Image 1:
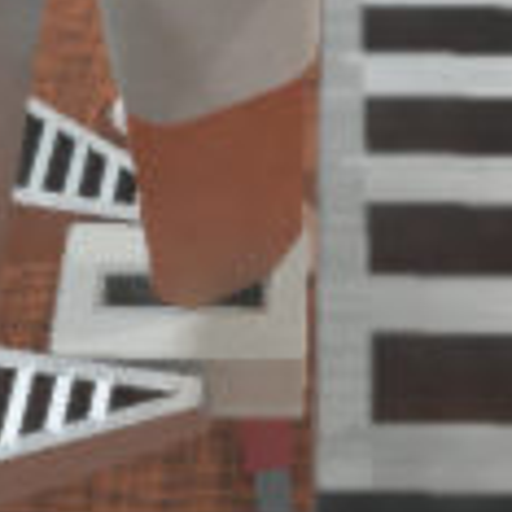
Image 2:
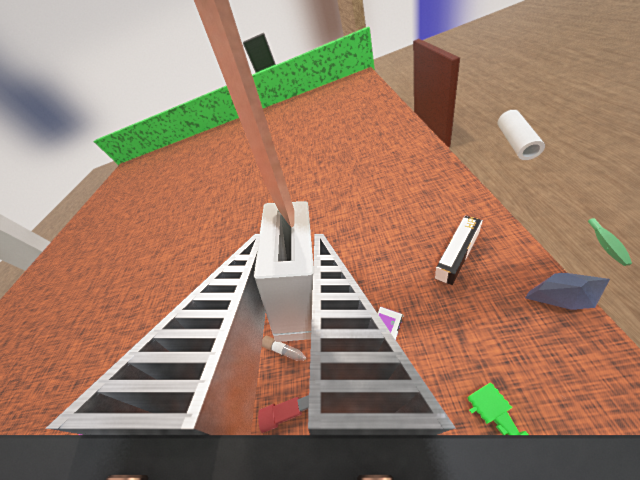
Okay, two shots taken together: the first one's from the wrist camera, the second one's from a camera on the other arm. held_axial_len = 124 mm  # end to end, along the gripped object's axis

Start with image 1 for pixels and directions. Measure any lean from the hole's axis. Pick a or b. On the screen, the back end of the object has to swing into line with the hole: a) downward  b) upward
a

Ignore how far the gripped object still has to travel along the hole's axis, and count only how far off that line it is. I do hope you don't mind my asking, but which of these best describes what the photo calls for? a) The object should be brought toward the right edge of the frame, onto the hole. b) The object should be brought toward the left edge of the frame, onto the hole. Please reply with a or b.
b

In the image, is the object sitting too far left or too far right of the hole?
Right

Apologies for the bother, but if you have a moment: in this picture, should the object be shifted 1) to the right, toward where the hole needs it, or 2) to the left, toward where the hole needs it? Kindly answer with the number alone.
2

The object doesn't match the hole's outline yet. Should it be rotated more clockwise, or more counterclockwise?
It should be rotated more clockwise.
